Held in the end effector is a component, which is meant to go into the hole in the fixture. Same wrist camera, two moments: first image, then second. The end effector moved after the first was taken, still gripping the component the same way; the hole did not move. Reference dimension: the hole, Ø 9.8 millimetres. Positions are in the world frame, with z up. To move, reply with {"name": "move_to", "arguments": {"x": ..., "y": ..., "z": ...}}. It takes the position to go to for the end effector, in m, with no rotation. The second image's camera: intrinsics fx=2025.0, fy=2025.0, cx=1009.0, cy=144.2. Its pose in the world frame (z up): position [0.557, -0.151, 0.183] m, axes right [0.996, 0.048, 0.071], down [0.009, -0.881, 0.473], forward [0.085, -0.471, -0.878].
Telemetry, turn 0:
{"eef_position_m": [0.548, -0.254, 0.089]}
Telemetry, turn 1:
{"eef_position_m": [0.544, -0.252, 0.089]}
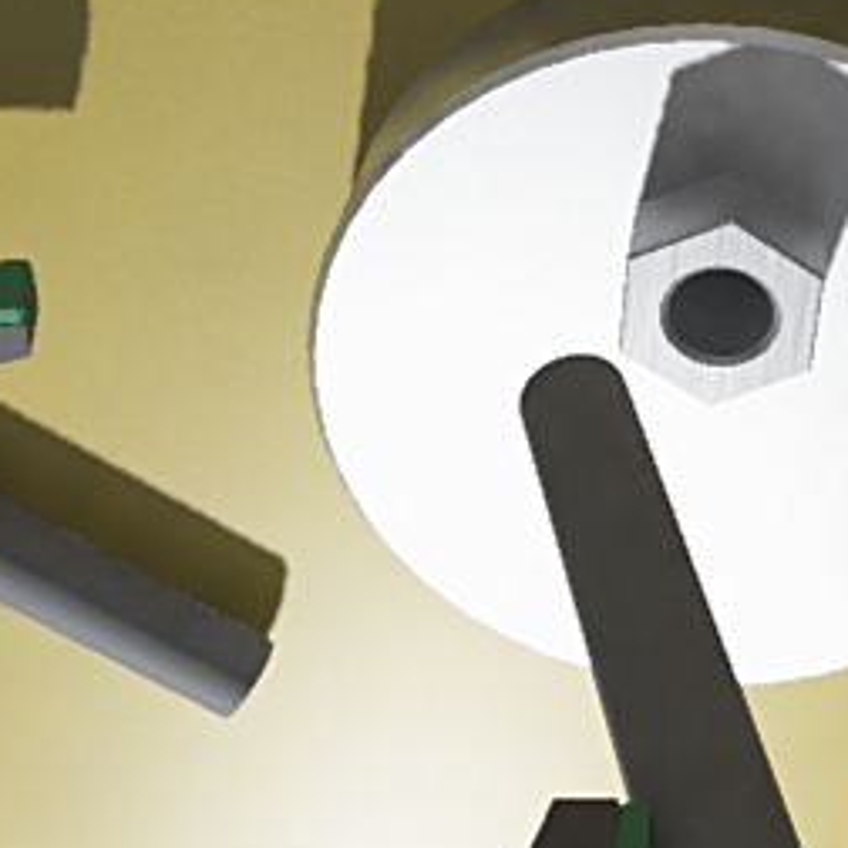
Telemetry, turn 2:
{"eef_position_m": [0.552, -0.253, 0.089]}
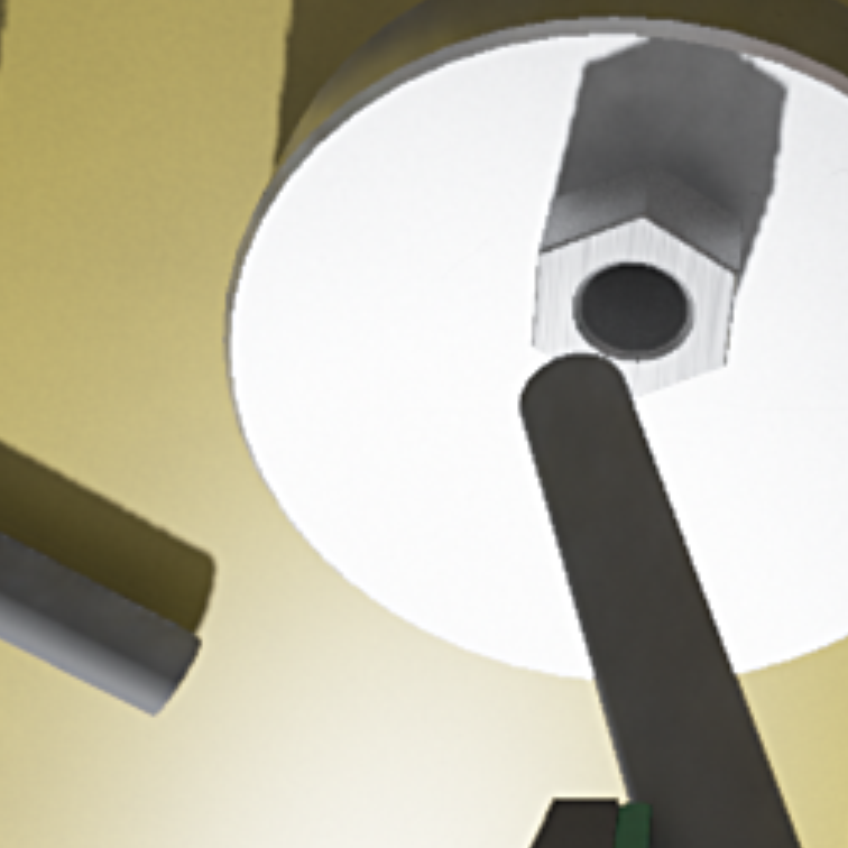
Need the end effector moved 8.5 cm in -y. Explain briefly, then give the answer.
Now at [0.552, -0.253, 0.089]
Move by [0.000, -0.085, 0.000]
x: 0.552 + 0.000 = 0.552
y: -0.253 - 0.085 = -0.338
z: 0.089 + 0.000 = 0.089
Answer: {"name": "move_to", "arguments": {"x": 0.552, "y": -0.338, "z": 0.089}}

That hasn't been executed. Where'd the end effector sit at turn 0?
[0.548, -0.254, 0.089]

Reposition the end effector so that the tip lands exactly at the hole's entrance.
{"name": "move_to", "arguments": {"x": 0.556, "y": -0.252, "z": 0.077}}
